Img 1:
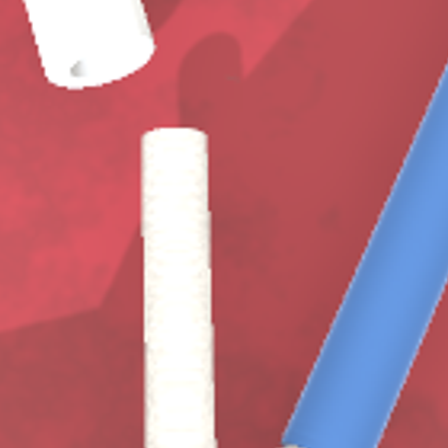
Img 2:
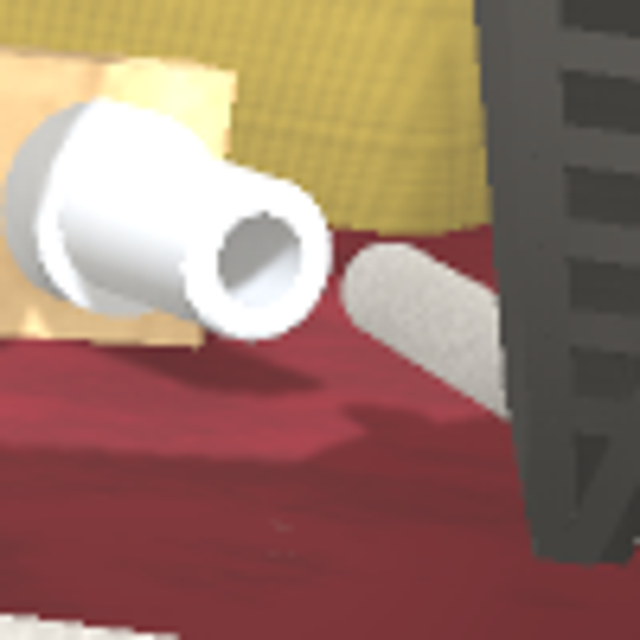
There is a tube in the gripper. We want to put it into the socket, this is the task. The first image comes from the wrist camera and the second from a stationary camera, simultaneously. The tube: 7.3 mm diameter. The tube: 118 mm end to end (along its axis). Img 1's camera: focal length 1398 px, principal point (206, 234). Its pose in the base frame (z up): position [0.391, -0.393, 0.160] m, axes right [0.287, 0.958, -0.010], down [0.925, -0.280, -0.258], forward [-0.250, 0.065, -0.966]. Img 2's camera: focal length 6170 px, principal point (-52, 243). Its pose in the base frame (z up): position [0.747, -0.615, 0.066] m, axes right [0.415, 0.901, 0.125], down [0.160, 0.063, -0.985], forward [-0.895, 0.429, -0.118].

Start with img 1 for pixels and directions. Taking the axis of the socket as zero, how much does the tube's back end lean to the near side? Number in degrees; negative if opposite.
1
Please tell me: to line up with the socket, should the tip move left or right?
Left
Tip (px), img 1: (174, 138)
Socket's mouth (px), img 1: (101, 63)
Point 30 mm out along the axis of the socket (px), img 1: (175, 310)
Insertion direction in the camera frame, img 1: [-0.29, -0.92, 0.25]
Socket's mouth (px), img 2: (260, 260)
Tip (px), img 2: (388, 289)
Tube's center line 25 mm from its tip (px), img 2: (470, 337)
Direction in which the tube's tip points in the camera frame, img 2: [-0.17, -0.13, 0.98]
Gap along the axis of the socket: 11 mm
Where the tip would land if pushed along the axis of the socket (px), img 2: (320, 266)
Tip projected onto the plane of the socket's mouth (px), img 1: (147, 51)
